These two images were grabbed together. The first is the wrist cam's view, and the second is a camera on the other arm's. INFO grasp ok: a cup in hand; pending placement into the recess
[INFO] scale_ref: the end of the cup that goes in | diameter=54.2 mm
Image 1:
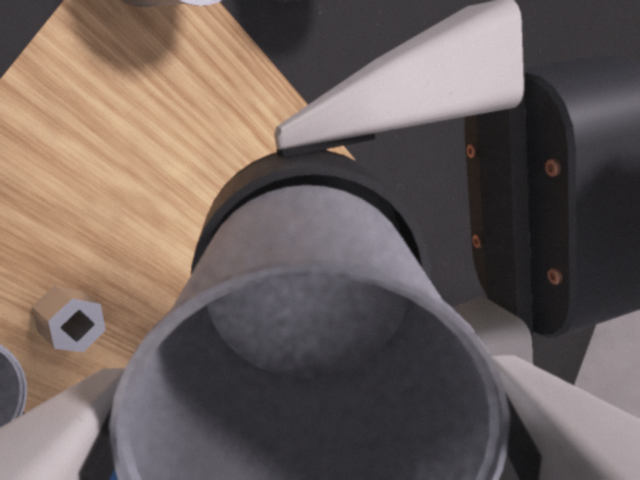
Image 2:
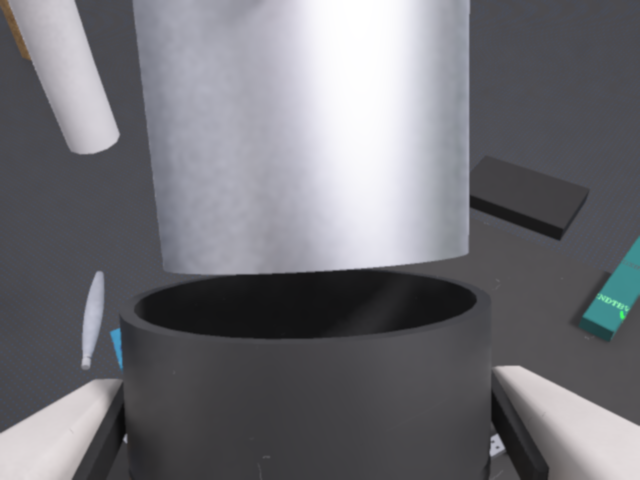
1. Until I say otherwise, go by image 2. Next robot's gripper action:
Tilt the cup's rear end 4 deg toward the viewer, pivoting on its leading end. Then slide it straight in.
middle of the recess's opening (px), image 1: (312, 284)
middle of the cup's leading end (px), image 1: (307, 288)
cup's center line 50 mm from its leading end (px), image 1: (310, 408)
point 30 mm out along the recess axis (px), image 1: (323, 336)
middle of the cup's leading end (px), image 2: (316, 258)
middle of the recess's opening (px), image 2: (306, 294)
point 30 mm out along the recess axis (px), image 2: (302, 127)
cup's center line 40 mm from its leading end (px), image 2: (303, 38)
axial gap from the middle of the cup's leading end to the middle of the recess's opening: 6.4 mm
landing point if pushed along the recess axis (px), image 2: (317, 292)
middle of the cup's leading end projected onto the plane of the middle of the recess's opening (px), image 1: (305, 279)
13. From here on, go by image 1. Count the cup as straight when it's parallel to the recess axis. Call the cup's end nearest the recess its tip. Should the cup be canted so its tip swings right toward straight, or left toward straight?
Left
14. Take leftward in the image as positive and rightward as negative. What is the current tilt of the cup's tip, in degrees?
-4°
